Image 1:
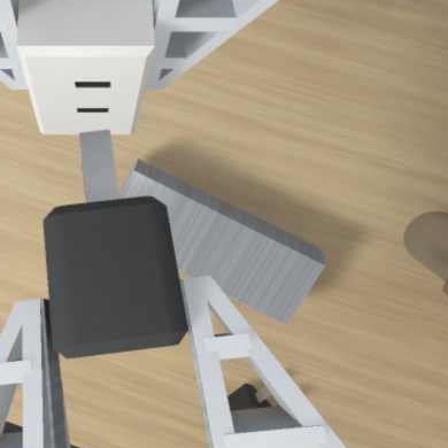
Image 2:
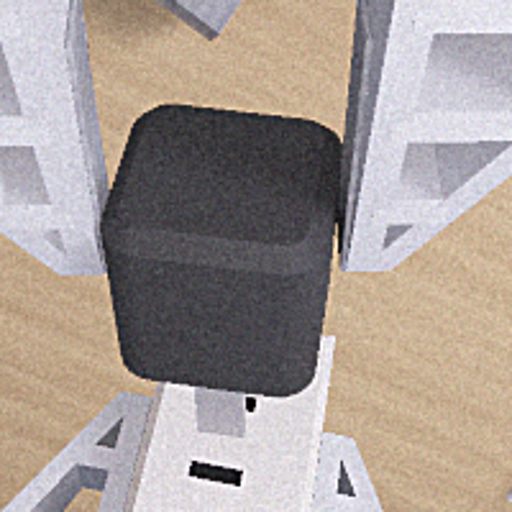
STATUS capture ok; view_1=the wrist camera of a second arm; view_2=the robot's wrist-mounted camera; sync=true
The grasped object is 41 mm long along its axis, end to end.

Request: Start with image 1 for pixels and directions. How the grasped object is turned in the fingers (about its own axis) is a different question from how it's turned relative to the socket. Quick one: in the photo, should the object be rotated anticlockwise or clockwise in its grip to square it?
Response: It should be rotated anticlockwise in its grip.
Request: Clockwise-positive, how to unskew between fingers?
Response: -10.3°
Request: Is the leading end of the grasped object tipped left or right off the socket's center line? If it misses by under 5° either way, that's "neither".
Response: Left
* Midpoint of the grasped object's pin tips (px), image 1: [94, 143]
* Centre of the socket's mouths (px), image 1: [92, 98]
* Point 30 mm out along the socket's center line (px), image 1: [92, 233]
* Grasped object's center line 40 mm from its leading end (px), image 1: [119, 342]
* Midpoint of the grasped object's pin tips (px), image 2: [229, 392]
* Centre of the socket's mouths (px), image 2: [223, 435]
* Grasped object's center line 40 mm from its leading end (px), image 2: [225, 179]
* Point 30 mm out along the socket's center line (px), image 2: [248, 306]
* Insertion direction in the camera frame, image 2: [-0.13, 0.56, 0.82]
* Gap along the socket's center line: 10 mm
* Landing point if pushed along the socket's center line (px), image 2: [222, 432]
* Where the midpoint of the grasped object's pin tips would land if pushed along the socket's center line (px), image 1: [94, 99]
